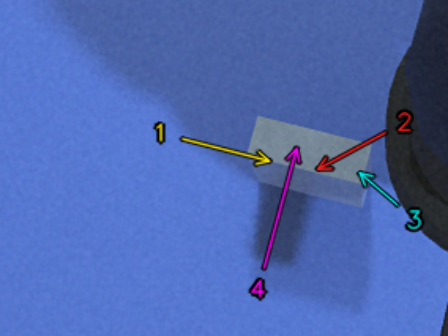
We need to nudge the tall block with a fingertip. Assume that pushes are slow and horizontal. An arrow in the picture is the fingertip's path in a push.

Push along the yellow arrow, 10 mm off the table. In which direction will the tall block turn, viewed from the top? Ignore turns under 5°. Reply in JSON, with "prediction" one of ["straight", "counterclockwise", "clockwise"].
{"prediction": "straight"}
